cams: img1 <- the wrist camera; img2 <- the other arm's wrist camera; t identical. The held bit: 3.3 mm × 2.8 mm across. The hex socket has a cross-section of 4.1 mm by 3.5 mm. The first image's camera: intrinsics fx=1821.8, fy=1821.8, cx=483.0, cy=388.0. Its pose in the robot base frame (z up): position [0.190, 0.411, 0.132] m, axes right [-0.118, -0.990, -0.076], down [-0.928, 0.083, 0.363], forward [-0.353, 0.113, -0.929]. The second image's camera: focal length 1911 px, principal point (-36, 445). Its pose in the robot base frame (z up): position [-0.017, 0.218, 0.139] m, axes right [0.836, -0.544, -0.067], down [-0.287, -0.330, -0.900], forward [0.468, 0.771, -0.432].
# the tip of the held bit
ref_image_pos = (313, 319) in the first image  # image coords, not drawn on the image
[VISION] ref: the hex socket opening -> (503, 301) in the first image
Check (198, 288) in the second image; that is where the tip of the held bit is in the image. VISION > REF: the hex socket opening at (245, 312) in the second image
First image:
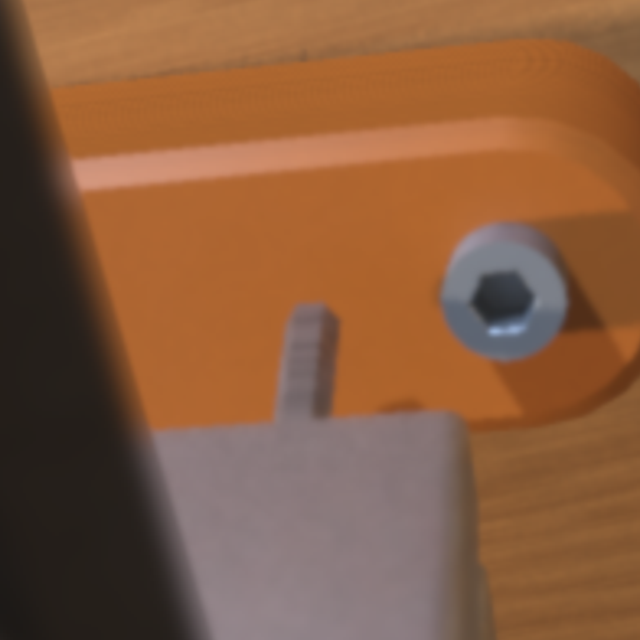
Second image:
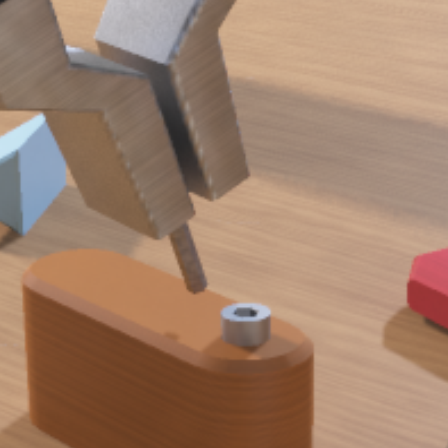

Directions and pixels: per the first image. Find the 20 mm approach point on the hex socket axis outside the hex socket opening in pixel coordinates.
(476, 432)
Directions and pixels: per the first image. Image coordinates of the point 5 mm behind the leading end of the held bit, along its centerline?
(307, 375)
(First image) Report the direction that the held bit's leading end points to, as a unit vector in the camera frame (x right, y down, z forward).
[0.00, -0.66, 0.75]
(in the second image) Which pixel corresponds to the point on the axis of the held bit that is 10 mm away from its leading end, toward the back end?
(180, 236)
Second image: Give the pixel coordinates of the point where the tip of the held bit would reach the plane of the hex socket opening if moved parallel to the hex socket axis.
(198, 291)
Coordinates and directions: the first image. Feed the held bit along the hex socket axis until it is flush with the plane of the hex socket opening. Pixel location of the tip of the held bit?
(315, 316)
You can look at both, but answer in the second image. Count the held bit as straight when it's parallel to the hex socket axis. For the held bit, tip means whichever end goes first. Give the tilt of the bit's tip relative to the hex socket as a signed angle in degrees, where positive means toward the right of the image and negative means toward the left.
+14°
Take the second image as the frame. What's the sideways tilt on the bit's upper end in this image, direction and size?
Left, 14°
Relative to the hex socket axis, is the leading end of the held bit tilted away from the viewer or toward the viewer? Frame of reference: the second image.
Away
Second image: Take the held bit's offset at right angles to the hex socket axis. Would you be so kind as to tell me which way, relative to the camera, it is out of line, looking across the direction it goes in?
Away from the camera
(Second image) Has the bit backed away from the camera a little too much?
Yes
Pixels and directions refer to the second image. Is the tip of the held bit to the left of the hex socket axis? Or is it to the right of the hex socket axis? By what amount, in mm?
7.1 mm left
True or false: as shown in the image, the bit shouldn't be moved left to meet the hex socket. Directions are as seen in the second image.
True
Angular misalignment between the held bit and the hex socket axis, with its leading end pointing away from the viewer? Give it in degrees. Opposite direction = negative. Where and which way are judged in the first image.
-18
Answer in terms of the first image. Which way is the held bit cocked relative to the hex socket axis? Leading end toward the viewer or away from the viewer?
Toward
